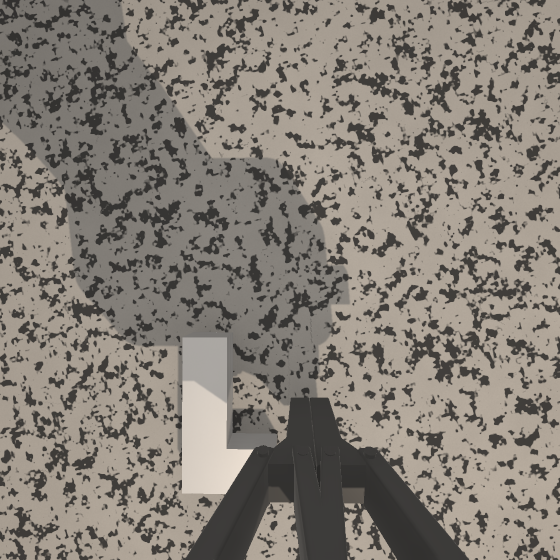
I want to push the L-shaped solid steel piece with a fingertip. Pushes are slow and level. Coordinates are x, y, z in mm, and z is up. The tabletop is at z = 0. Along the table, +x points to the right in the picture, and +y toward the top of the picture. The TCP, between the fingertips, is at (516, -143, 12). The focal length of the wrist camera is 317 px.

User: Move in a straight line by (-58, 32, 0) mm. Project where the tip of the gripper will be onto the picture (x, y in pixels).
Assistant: (194, 348)

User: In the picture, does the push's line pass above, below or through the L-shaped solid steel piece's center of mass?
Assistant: Above it

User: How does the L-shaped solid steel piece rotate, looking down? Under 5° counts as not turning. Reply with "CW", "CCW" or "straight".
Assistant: CCW
